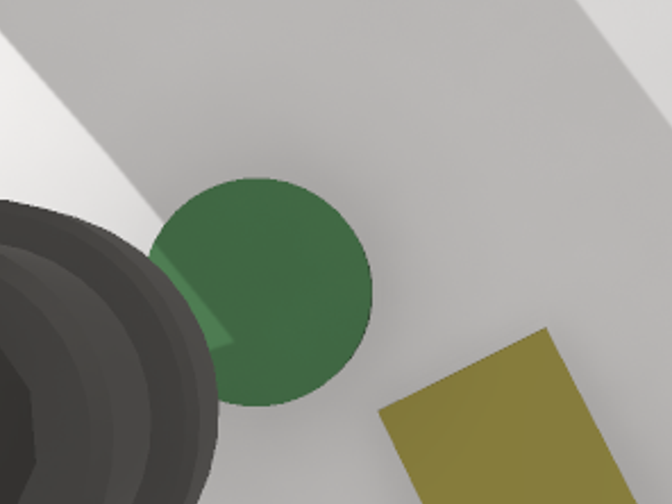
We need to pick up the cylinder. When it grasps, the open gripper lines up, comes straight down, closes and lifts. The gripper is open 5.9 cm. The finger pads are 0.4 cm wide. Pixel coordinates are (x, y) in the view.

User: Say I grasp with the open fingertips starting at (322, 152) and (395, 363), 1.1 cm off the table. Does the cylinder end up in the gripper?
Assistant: No.
